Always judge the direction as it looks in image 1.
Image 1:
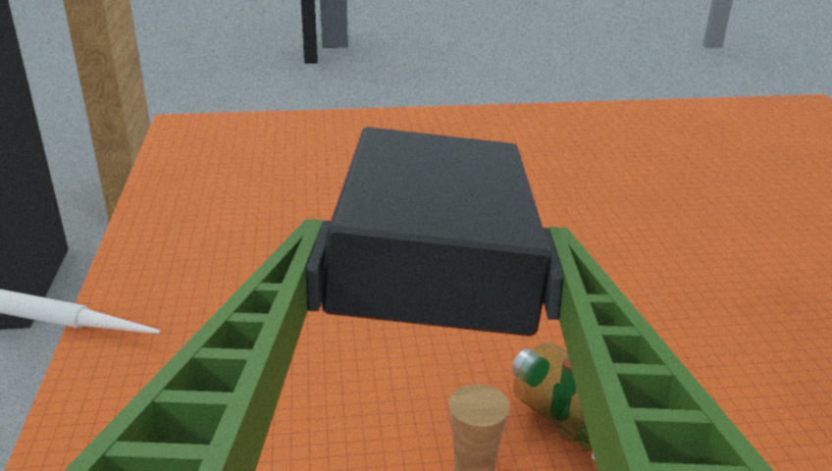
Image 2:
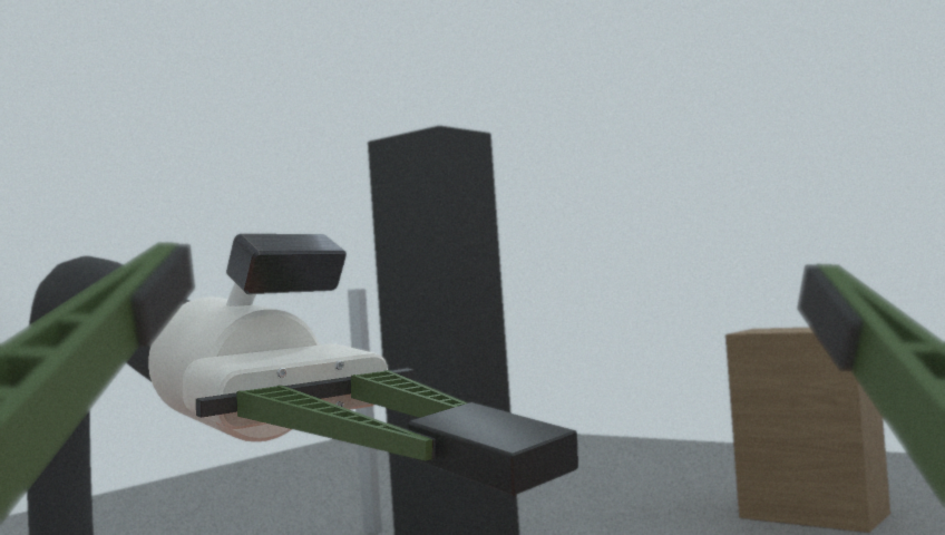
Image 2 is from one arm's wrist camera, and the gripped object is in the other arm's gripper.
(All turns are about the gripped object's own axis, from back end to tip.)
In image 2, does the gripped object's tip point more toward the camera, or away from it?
toward
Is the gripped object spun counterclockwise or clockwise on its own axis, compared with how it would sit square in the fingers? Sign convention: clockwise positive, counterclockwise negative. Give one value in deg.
5
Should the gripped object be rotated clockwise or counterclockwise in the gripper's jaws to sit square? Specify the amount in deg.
counterclockwise, 5°
